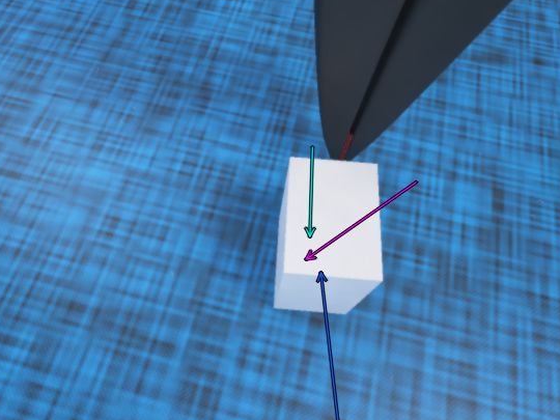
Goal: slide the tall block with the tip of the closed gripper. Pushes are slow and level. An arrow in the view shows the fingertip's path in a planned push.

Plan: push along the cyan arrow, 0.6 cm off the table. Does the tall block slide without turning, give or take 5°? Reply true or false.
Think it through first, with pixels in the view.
The push goes from [312, 146] to [309, 236].
In the view, it goes mostly down.
The center of mass is at [320, 243]. Projected to the push's height, it's at [312, 260].
The push's line passes through the center of mass.
Pushing down, through the center of mass, slides it with almost no turn.
Answer: true
